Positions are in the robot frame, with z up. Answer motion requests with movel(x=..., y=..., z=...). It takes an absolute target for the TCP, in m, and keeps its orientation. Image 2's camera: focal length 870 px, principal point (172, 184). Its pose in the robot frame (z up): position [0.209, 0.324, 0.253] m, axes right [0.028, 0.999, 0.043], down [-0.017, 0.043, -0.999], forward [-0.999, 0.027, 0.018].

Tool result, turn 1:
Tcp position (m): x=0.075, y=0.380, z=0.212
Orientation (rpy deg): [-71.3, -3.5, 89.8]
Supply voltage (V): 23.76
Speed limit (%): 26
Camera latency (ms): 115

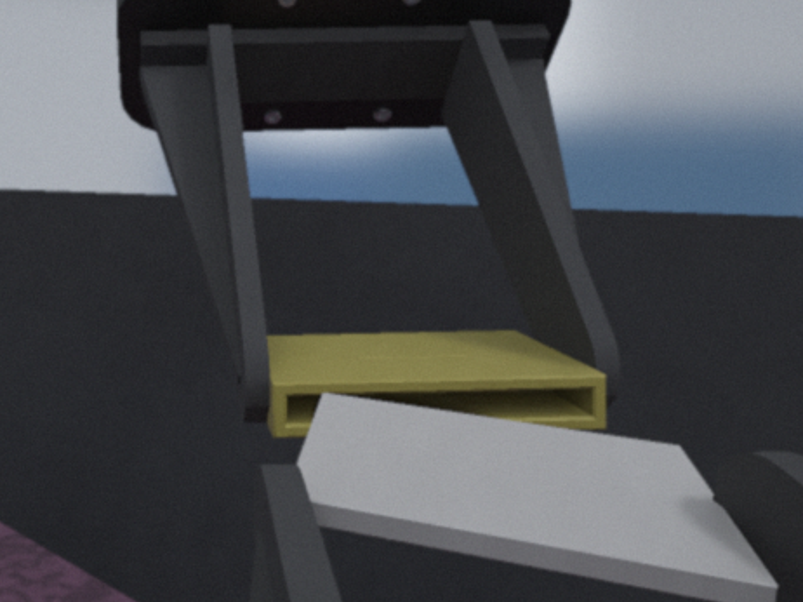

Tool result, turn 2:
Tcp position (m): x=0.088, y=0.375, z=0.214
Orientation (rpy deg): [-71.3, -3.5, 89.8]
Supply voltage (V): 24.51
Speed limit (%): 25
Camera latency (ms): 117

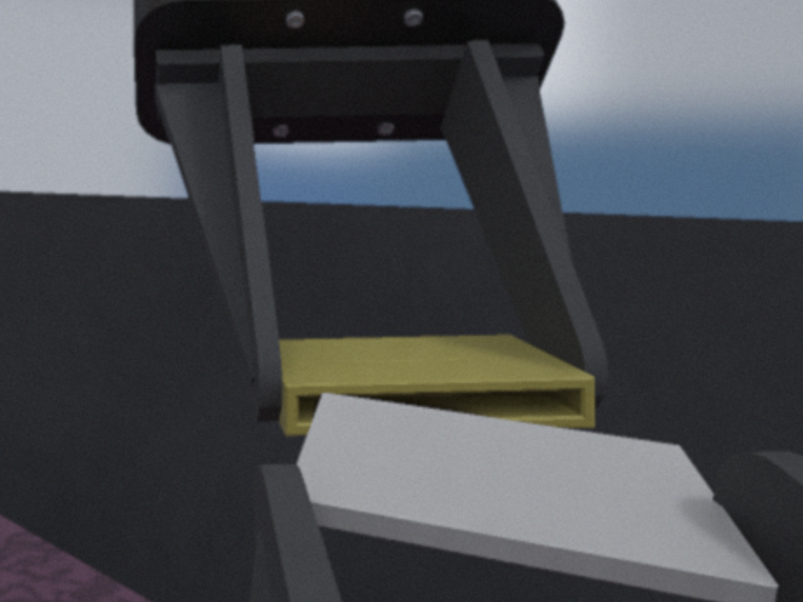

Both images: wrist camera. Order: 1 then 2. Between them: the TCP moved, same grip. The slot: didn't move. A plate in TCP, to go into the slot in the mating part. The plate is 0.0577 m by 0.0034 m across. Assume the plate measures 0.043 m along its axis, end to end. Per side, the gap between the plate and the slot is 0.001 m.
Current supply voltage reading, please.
24.51 V
